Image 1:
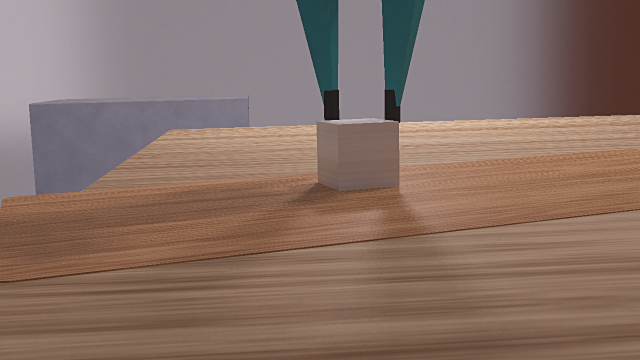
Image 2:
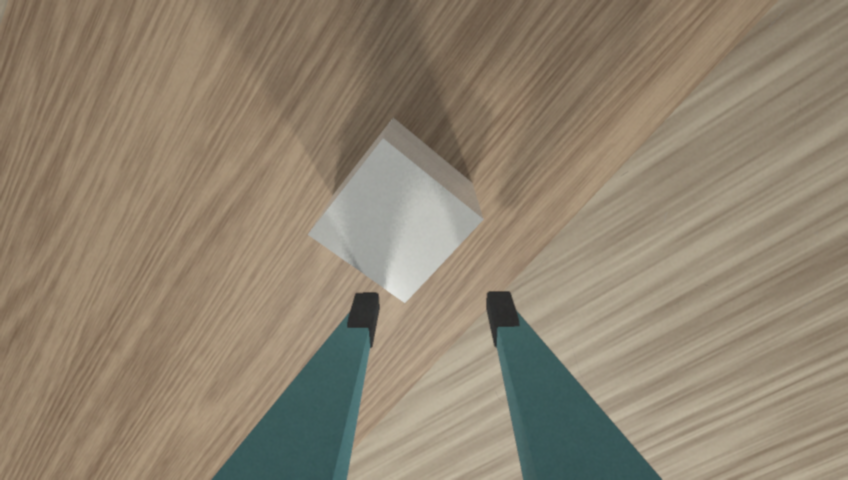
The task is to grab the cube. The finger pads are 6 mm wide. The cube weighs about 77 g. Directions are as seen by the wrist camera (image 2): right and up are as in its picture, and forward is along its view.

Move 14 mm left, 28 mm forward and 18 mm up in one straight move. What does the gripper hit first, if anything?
Nothing

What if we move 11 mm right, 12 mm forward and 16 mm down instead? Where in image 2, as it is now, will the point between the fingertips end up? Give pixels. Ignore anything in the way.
(459, 336)

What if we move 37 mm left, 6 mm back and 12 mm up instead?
(334, 269)

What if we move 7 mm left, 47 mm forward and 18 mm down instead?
(417, 324)

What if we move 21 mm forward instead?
(432, 294)
